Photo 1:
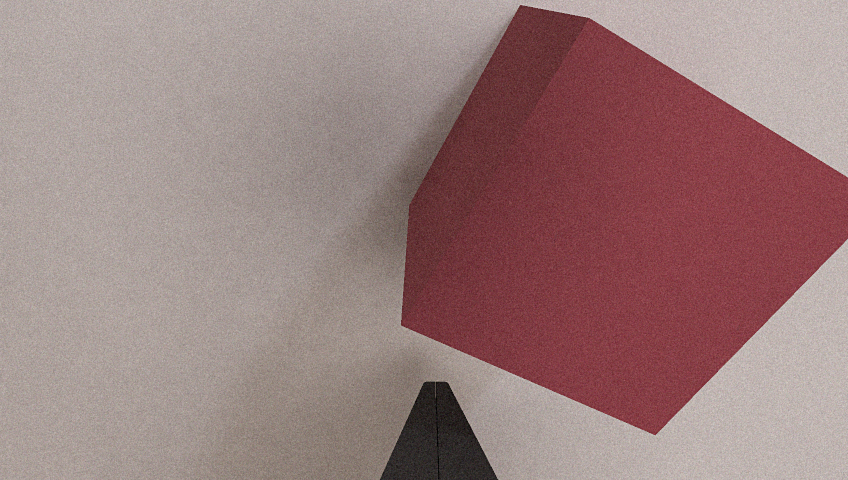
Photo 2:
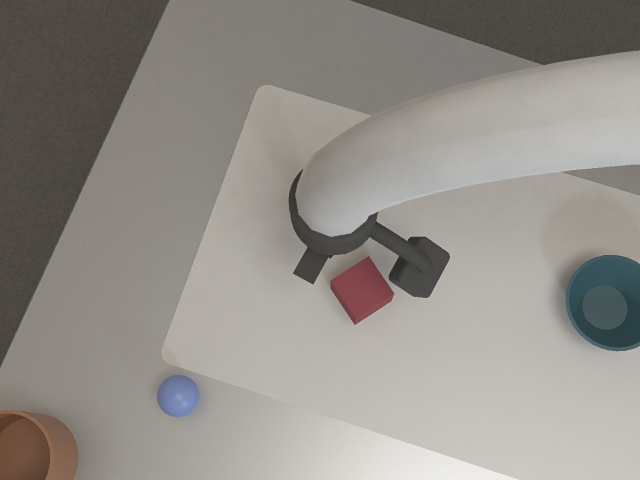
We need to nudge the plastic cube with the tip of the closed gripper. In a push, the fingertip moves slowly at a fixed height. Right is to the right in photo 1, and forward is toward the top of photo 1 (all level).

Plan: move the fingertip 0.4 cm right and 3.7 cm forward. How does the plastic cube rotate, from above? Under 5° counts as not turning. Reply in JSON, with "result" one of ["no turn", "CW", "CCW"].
{"result": "CW"}

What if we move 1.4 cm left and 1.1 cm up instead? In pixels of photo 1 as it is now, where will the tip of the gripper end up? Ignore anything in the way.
(363, 434)

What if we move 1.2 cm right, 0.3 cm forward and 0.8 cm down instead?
(490, 361)

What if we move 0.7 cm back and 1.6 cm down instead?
(433, 367)

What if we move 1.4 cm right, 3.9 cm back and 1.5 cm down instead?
(484, 467)
